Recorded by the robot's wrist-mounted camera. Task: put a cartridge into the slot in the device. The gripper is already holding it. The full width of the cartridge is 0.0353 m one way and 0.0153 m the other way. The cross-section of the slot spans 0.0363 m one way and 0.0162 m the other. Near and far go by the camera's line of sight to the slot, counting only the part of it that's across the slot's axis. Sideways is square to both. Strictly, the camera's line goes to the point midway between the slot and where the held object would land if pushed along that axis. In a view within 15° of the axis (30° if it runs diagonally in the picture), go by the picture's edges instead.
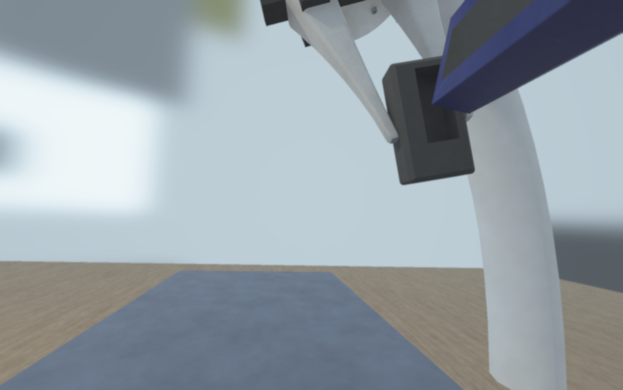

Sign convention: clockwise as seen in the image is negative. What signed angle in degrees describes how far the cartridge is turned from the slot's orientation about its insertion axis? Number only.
-22

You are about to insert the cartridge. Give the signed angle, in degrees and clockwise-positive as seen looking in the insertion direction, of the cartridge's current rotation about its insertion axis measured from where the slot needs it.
+22°
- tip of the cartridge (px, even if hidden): (458, 66)
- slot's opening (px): (438, 102)
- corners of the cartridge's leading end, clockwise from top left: (450, 21), (483, 30), (466, 112), (433, 103)
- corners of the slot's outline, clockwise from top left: (414, 68), (448, 62), (461, 137), (427, 143)
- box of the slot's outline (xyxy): [414, 62, 461, 143]
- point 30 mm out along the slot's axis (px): (476, 72)
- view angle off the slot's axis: 31°
